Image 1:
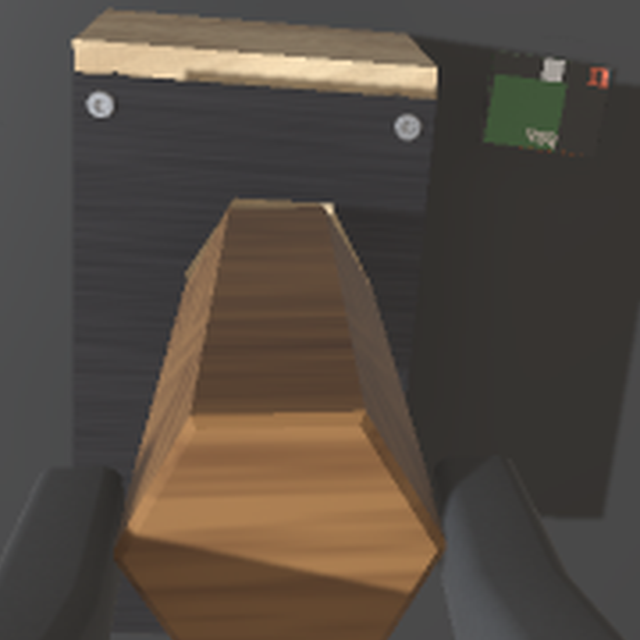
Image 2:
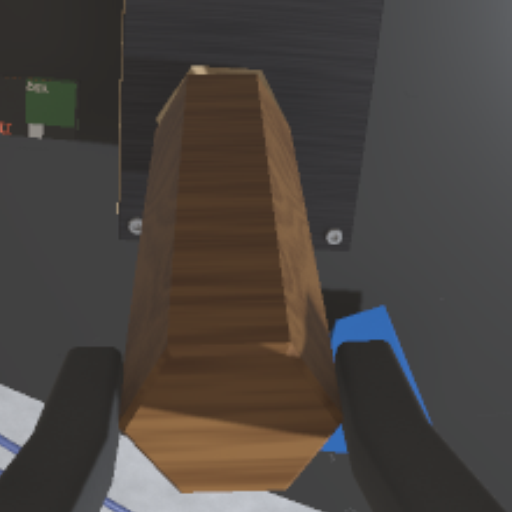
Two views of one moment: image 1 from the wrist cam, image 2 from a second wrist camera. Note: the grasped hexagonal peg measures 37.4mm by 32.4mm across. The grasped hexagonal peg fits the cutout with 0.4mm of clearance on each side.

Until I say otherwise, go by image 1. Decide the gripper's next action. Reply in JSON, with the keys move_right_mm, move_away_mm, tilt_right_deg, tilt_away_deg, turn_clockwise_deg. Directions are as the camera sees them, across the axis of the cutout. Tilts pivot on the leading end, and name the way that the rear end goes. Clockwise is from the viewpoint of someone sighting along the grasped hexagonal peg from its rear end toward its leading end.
{"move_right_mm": 0.0, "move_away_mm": -0.2, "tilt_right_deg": 1, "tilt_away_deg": 4, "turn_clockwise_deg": 4}
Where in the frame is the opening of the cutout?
[278, 280]
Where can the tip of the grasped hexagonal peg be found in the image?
[278, 285]
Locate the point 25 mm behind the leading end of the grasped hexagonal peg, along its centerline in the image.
[278, 318]
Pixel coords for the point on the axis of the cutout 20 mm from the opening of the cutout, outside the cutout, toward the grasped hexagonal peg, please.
[279, 312]
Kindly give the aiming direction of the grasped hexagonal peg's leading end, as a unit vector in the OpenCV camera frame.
[-0.08, -0.32, 0.94]
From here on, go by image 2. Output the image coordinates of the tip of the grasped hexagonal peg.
[222, 126]
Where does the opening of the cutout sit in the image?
[222, 124]
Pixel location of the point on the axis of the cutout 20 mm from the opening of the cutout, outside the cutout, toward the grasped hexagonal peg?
[222, 149]
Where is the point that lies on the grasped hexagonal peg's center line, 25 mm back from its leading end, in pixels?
[223, 165]
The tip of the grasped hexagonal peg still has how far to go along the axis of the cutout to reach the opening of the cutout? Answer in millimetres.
3 mm
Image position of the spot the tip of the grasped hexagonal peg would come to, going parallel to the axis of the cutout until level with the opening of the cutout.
[222, 123]
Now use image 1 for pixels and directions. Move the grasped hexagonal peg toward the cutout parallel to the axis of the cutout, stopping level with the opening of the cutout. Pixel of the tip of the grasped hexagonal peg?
[278, 281]
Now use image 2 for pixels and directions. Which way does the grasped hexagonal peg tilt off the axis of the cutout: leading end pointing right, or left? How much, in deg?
Left, 1°
